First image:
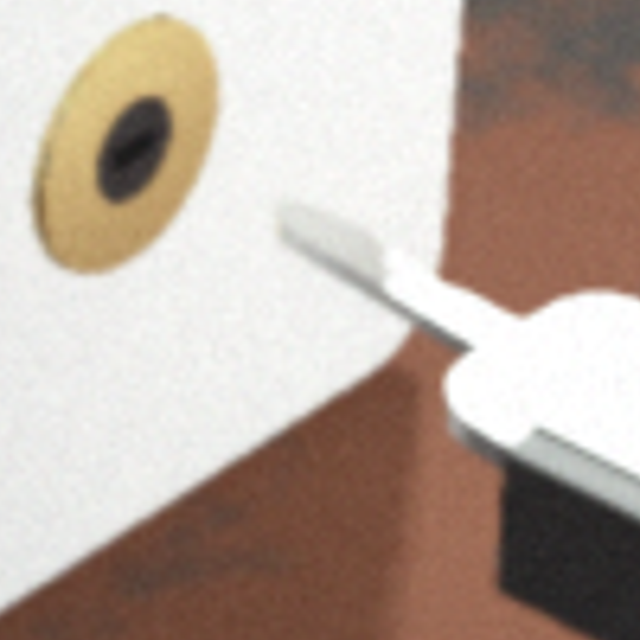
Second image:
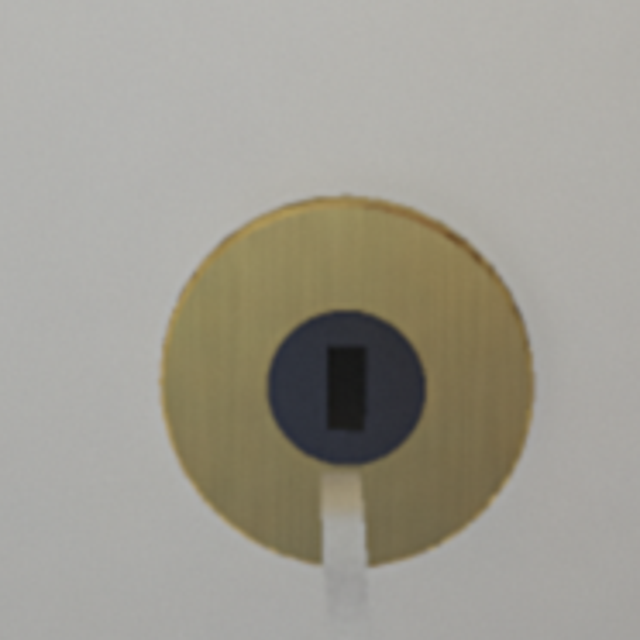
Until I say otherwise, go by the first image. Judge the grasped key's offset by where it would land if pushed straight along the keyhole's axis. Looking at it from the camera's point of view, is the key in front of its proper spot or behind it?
behind

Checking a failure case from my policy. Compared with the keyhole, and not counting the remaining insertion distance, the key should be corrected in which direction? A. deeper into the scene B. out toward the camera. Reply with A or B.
B

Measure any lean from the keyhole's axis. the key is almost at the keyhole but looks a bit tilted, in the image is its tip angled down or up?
its tip is angled up.

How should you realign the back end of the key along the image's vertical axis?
Tilt it up

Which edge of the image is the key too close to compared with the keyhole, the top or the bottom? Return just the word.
top

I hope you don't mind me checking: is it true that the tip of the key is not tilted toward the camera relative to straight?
Yes

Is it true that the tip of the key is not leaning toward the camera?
Yes

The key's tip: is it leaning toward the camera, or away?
away
